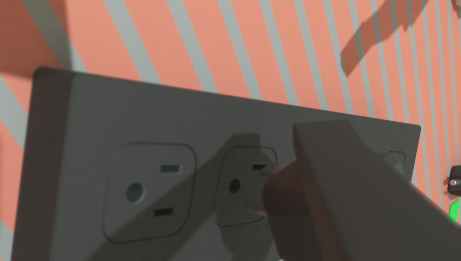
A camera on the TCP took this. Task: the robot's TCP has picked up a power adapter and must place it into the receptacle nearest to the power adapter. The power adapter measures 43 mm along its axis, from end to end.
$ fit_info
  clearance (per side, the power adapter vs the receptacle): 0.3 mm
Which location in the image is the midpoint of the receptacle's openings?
[247, 185]
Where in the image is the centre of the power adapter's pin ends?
[259, 193]
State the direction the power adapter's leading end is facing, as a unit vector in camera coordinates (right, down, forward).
[-0.65, -0.04, 0.76]
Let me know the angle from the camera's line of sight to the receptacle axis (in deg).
51.4
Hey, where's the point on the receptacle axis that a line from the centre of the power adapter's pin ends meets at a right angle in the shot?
[271, 194]
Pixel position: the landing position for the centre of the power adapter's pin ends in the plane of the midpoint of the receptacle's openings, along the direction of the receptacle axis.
[234, 185]
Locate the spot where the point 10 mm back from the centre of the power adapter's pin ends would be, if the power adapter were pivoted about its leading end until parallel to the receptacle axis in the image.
[284, 202]
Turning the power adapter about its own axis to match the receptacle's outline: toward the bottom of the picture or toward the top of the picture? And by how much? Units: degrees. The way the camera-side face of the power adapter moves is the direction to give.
26.6° up
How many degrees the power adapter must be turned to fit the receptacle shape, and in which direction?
26.6° clockwise
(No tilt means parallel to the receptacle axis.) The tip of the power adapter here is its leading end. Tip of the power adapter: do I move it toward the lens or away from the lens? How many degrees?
Toward the lens, 7.8°
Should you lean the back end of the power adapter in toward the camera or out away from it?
away
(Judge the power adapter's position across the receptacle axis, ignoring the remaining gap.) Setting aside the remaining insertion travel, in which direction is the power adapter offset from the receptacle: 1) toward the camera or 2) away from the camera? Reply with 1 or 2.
1
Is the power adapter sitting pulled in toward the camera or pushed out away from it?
Pulled in toward the camera, 6 mm.
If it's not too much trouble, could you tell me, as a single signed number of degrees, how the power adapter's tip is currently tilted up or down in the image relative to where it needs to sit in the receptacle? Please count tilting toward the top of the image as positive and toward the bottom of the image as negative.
-5.4°
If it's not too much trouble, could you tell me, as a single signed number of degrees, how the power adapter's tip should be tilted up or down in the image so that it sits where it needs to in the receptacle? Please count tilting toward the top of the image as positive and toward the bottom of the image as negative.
+5.4°
